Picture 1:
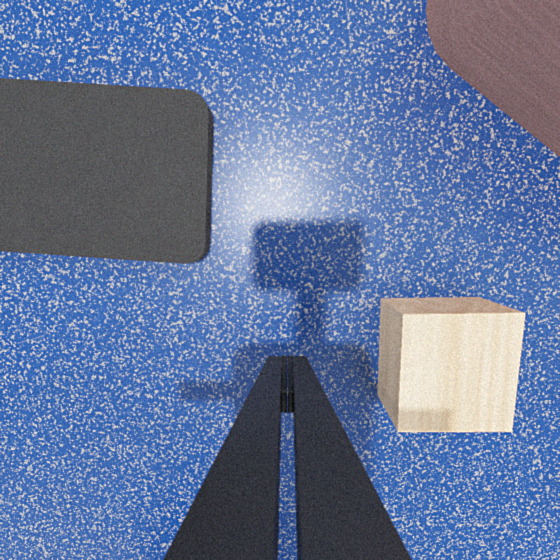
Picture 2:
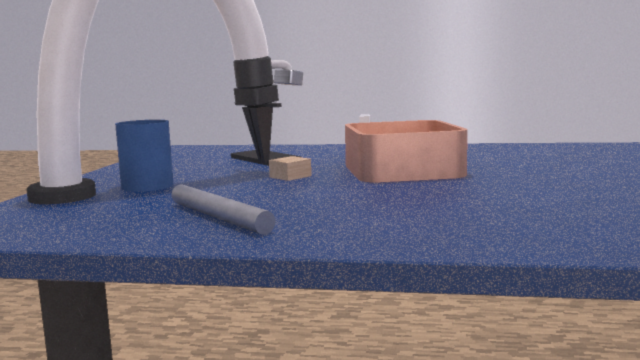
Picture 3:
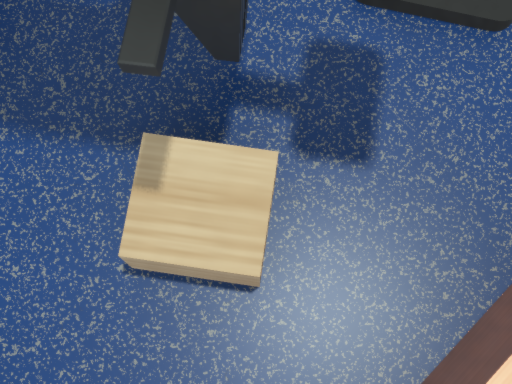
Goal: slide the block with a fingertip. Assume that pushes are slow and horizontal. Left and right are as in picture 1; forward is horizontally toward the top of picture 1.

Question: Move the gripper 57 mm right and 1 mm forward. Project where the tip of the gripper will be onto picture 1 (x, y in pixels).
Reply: (423, 363)

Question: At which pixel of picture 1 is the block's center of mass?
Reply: (441, 359)

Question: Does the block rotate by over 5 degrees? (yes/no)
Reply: no
